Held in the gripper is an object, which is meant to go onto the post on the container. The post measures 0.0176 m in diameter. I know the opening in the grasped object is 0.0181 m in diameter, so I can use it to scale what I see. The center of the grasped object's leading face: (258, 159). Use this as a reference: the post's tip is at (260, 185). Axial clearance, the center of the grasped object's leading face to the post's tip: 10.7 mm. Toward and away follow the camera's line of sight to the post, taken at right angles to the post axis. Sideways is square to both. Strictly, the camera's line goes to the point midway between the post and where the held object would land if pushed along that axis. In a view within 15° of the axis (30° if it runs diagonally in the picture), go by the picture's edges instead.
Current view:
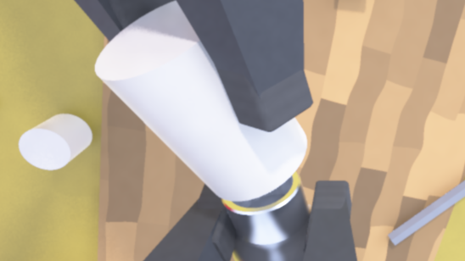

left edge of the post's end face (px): (221, 198)
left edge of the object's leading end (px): (211, 186)
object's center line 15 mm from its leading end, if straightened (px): (234, 93)
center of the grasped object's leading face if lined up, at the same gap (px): (246, 147)
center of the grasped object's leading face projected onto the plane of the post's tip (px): (273, 198)
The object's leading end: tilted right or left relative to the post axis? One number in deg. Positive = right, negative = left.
15
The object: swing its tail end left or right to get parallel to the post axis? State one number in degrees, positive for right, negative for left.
15
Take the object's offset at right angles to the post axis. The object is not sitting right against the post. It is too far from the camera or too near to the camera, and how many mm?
Too near to the camera, by 6 mm.
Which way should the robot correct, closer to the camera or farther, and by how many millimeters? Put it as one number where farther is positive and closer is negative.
+6 mm
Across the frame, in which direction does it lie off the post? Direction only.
right
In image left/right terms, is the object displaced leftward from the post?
No
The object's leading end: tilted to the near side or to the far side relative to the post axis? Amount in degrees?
1 degree to the far side
